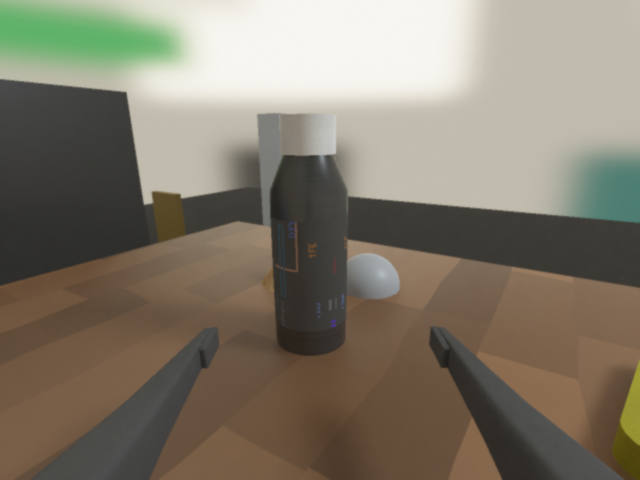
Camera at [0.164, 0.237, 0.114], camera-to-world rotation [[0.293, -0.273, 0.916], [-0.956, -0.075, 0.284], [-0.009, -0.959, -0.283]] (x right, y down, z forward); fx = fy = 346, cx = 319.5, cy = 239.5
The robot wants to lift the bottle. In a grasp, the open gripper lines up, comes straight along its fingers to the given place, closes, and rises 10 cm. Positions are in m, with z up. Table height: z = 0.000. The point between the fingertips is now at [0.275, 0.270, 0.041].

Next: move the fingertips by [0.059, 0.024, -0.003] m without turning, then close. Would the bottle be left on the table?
No.

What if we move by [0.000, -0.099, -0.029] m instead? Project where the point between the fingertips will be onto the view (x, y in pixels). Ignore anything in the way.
[619, 460]

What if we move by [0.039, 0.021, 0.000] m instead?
[305, 287]
